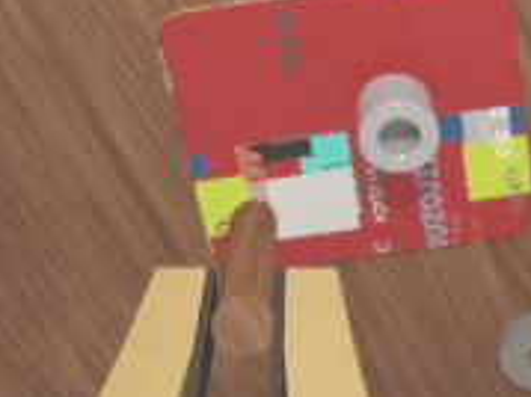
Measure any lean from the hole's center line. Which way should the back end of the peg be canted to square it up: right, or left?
It should be canted left.
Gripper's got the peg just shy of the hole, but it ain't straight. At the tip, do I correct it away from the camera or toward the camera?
Toward
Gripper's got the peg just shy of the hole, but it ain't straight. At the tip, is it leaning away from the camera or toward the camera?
Away
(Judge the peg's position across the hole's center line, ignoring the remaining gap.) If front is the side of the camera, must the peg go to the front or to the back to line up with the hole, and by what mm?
To the back, 4.4 mm.
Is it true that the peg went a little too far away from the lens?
No
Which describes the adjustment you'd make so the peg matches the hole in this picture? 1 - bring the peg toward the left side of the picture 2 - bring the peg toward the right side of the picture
2
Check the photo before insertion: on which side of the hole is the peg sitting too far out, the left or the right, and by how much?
The left, 35.9 mm
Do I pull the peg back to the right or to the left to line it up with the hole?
right
